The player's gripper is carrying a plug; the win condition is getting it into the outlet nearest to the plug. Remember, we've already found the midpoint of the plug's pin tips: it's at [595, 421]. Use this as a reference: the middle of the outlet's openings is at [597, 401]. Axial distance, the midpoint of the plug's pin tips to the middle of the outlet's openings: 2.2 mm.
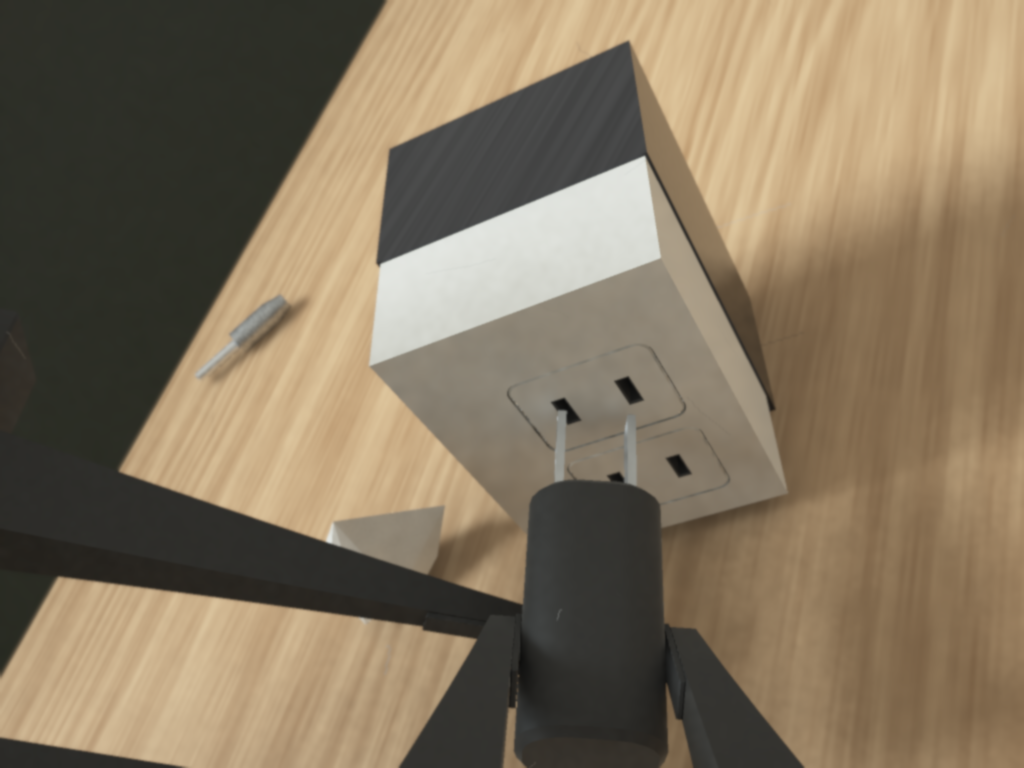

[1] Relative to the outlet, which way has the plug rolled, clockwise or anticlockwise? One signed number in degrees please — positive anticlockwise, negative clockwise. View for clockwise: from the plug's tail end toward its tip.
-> -28

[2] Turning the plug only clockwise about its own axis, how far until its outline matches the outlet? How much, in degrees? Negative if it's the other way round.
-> -28

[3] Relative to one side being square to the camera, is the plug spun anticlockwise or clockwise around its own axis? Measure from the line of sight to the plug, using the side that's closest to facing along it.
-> Clockwise

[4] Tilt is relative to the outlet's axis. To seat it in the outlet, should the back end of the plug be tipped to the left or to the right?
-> right

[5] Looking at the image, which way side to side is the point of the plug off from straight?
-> Right

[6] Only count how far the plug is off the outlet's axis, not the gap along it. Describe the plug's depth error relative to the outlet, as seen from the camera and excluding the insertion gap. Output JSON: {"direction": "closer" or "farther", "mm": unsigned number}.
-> {"direction": "farther", "mm": 3.2}

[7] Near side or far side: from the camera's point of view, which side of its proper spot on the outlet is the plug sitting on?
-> Far side

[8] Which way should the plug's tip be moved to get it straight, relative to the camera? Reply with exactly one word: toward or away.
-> away

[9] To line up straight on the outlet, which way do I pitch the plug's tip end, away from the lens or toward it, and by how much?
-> Away from the lens, 2°

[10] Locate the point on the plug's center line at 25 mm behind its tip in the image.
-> [593, 538]

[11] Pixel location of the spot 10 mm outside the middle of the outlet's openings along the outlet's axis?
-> [600, 444]

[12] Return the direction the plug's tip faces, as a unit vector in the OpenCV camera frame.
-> [0.07, -0.78, 0.63]

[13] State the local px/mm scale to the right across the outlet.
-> 5.4

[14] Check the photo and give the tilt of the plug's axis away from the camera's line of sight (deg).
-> 53

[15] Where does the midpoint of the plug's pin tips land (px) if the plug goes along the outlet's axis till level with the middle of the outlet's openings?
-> [594, 412]
